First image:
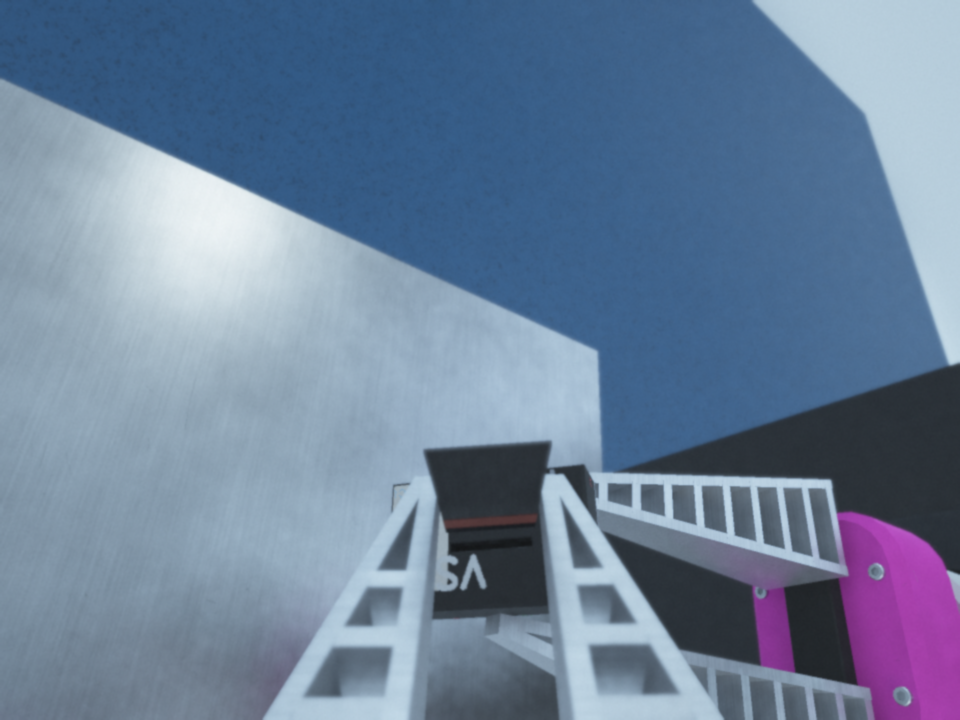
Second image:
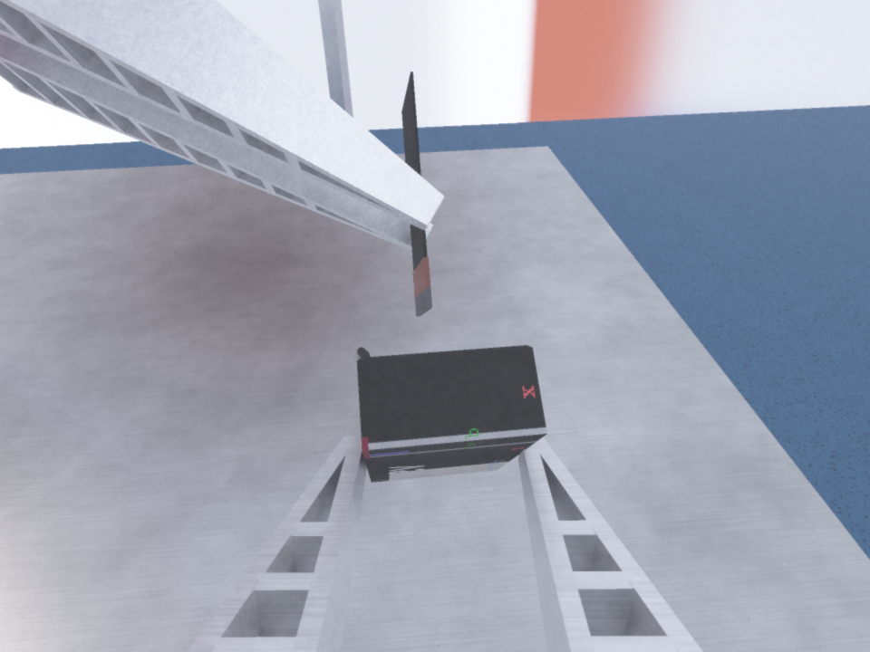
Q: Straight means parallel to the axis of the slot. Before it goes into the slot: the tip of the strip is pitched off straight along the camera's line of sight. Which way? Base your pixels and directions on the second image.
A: Away from the lens
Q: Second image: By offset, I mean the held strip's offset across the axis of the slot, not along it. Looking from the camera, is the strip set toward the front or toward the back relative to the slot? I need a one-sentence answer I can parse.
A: It is set toward the front.
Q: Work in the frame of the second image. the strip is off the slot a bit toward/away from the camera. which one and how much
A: toward, 4.5 mm
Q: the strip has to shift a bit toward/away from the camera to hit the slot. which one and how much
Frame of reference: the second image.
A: away, 4.5 mm
